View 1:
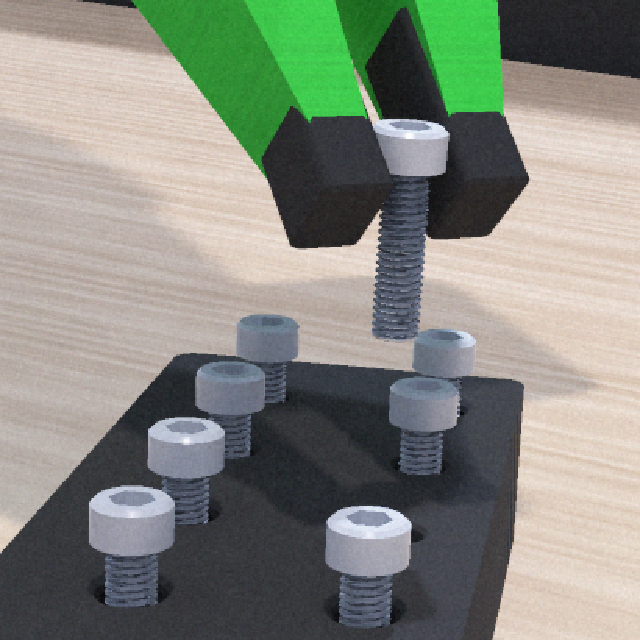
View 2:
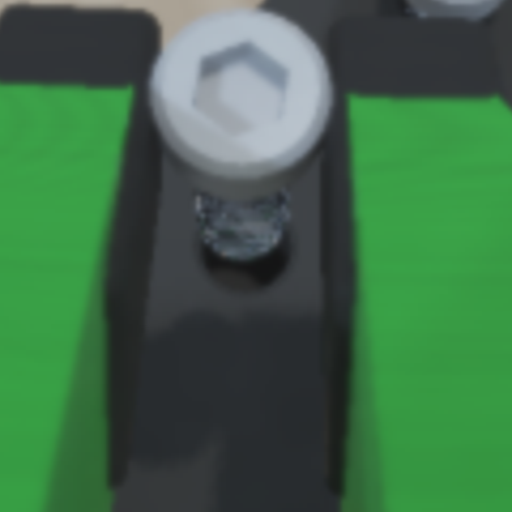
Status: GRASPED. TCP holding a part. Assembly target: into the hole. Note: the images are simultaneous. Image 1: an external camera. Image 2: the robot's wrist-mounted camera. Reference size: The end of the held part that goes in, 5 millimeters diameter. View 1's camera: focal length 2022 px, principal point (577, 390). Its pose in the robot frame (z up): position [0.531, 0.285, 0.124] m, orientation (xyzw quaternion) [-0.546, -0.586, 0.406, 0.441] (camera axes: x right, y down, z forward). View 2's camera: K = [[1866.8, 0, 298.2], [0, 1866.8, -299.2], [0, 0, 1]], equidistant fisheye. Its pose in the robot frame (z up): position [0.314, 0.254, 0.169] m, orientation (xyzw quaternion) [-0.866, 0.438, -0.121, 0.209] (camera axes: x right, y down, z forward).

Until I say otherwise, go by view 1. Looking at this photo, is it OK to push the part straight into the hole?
Not yet. Swing the part's back end 2 degrees further from the camera, pivoting on its lower end. Move the part 1.1 mm to the right and 2.2 mm nearer to the camera. Then slide it straight in.
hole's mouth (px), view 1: (395, 531)
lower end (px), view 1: (394, 335)
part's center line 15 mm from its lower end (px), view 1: (405, 192)
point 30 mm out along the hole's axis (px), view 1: (410, 250)
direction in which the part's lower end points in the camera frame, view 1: [-0.10, 0.94, 0.32]
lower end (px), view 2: (241, 215)
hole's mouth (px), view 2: (245, 245)
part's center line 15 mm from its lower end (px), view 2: (241, 134)
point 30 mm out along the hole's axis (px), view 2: (245, 127)
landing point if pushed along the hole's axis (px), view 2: (242, 282)
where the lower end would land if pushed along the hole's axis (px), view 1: (385, 524)
